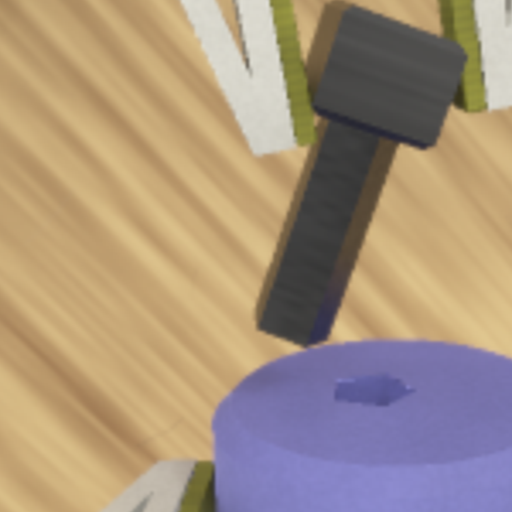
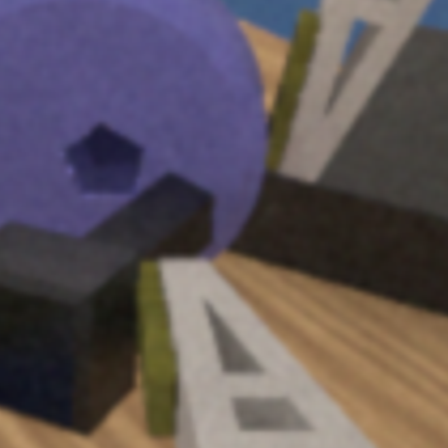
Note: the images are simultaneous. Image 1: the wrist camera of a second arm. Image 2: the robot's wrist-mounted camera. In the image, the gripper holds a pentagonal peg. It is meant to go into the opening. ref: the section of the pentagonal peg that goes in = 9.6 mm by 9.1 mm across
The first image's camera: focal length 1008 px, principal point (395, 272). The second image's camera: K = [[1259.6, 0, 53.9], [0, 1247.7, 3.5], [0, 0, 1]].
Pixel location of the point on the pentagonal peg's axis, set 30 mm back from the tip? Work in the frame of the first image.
(373, 86)
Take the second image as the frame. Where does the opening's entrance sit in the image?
(105, 163)
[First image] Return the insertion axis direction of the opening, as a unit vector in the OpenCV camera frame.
[0.00, 0.96, 0.27]
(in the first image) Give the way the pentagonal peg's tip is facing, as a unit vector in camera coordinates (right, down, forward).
[-0.34, 0.91, 0.23]
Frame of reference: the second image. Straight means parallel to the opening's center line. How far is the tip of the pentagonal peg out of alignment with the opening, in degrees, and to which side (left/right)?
20 degrees, right
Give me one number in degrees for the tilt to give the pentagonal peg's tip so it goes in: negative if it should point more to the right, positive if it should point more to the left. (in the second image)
+20°
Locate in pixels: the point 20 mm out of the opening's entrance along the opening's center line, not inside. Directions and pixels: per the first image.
(371, 226)
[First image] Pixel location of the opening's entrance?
(372, 389)
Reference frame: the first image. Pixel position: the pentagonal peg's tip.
(288, 329)
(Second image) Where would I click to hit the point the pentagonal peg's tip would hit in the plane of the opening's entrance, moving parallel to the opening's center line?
(184, 185)
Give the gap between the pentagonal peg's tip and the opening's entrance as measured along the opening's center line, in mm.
7.5 mm
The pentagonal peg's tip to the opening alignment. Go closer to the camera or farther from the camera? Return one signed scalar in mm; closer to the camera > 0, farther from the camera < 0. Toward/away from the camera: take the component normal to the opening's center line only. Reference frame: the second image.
0.5
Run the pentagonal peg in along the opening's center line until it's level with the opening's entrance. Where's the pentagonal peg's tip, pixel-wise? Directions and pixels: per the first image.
(290, 388)
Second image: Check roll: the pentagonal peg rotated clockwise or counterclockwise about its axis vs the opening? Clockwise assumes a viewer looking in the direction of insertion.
counterclockwise
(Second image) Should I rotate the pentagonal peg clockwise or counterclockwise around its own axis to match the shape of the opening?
clockwise
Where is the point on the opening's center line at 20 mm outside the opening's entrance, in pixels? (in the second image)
(83, 235)
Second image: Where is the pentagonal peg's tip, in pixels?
(180, 211)
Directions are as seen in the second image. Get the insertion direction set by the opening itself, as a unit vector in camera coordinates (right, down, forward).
[0.15, -0.26, 0.95]
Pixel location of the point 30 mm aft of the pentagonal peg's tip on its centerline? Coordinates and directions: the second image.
(55, 316)
